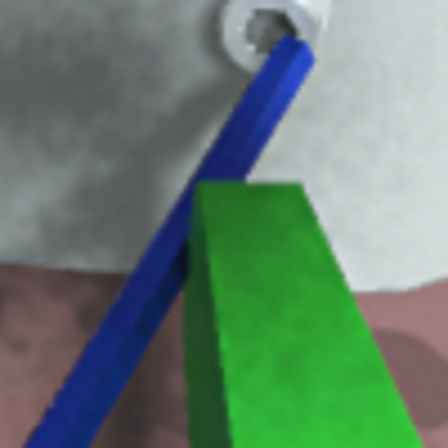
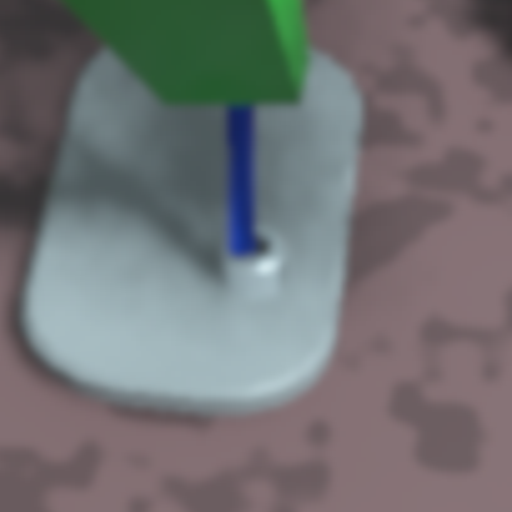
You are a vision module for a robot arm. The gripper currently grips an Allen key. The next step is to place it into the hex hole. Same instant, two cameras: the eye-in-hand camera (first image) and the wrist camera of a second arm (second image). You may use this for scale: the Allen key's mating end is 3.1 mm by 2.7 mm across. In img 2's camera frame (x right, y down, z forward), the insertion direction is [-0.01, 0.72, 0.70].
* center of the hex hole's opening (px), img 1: (270, 33)
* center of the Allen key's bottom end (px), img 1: (294, 53)
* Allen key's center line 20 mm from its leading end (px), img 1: (186, 230)
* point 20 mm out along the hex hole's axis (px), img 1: (229, 197)
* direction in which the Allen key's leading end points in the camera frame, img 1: [0.42, -0.50, 0.76]
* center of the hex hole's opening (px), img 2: (255, 244)
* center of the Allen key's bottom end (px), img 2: (242, 251)
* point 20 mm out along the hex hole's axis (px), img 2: (263, 101)
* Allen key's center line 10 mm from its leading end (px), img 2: (241, 168)
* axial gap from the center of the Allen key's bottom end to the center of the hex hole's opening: 0.4 mm
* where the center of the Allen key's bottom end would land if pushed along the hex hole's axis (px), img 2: (242, 254)
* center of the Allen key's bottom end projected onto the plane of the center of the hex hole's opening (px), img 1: (294, 50)
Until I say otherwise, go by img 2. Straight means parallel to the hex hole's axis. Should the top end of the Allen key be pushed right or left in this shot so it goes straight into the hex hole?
Right.
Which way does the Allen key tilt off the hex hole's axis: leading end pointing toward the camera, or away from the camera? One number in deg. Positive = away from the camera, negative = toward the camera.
-12
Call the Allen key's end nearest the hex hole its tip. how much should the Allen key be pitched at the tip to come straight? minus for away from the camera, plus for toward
-12°
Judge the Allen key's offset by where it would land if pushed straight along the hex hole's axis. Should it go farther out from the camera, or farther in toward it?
Farther out from the camera, 1.5 mm.
